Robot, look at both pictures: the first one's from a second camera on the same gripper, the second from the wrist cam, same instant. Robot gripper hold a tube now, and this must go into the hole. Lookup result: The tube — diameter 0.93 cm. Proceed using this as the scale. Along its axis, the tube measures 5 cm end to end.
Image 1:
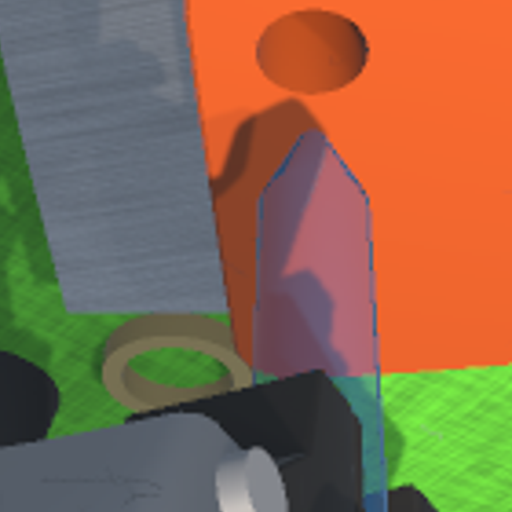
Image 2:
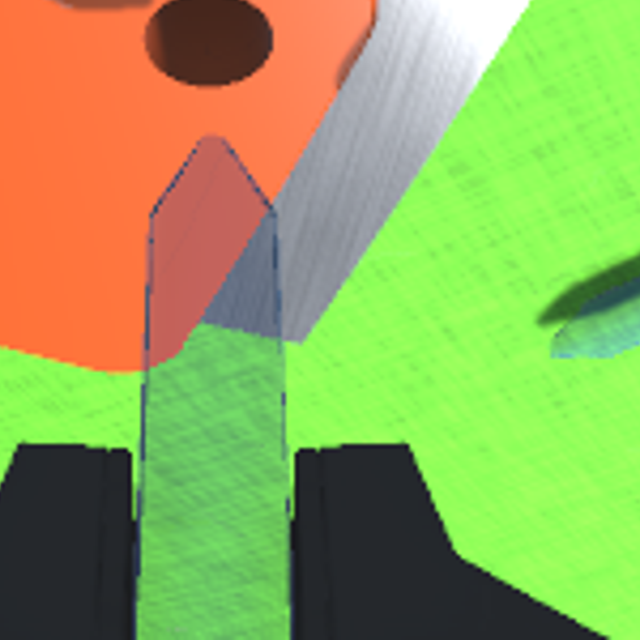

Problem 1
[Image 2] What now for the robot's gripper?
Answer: It's lined up and straight, so slide it straight in.
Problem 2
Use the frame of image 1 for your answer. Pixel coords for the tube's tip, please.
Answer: (312, 139)
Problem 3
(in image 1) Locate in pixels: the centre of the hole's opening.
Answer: (312, 52)
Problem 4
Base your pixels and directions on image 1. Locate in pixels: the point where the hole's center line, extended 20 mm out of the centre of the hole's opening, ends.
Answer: (315, 202)
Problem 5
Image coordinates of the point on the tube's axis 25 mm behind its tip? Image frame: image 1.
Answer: (316, 362)
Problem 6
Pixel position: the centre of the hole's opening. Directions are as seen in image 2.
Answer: (208, 40)
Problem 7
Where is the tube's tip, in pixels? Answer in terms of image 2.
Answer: (213, 145)
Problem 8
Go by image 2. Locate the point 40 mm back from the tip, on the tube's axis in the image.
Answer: (213, 597)
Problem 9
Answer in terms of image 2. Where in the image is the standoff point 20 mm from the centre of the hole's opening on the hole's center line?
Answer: (208, 216)
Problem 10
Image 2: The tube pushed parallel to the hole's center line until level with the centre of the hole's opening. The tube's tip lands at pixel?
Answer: (213, 40)
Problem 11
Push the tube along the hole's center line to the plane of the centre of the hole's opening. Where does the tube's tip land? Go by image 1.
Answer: (310, 50)
